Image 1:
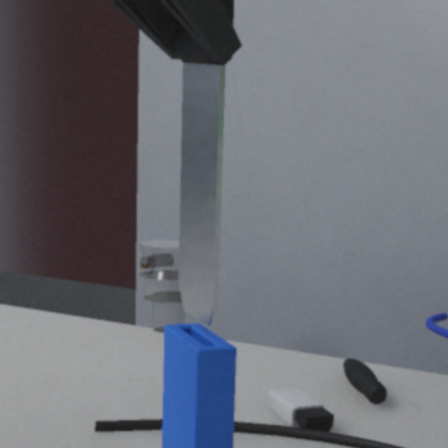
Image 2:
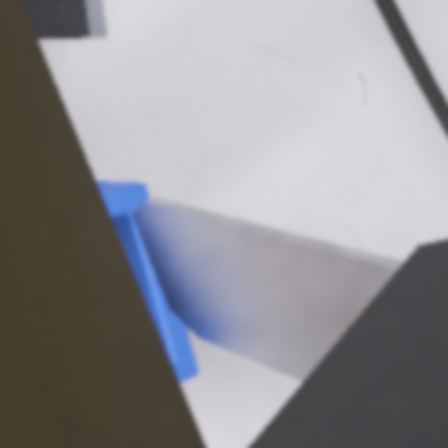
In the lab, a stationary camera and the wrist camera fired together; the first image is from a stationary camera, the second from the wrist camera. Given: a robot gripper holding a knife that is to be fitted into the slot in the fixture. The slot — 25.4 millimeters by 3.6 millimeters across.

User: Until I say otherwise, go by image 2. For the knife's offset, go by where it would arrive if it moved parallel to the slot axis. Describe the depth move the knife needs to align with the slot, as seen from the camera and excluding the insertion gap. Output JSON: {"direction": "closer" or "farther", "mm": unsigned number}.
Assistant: {"direction": "farther", "mm": 2}
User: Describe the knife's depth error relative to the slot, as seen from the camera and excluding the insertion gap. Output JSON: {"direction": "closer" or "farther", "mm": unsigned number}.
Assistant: {"direction": "closer", "mm": 2}
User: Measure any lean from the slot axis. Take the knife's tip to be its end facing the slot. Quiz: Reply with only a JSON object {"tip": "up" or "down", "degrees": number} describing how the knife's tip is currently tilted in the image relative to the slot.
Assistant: {"tip": "up", "degrees": 5}
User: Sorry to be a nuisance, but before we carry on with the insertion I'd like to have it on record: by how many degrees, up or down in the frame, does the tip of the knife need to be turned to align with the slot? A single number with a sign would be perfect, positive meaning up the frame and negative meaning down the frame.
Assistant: -5°
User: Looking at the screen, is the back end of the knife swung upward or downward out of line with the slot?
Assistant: downward
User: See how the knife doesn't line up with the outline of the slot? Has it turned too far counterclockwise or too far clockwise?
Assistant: counterclockwise
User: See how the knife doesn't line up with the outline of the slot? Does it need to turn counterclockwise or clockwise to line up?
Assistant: clockwise
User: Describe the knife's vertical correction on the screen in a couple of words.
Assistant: Move it down
